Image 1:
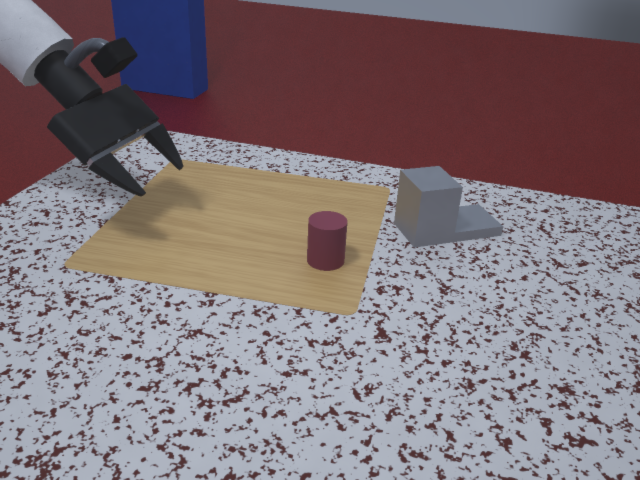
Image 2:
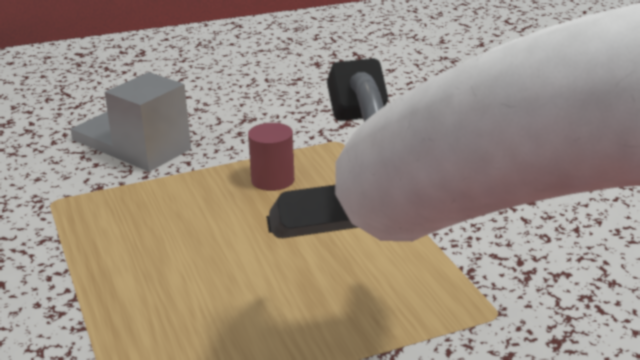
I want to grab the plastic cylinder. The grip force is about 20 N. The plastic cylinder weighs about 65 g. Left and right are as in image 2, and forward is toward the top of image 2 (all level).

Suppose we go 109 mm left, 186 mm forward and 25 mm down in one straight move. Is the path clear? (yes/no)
no
